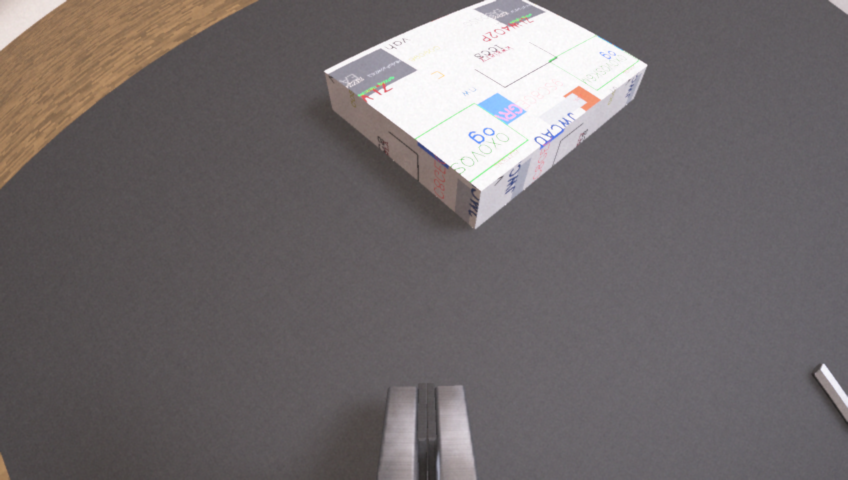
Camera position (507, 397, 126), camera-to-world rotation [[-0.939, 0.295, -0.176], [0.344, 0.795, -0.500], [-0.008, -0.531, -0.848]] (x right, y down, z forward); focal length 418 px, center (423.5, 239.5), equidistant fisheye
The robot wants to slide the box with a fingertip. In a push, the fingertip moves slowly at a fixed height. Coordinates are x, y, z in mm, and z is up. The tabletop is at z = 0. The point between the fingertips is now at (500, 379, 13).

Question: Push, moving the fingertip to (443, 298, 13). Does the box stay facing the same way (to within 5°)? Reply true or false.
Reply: true
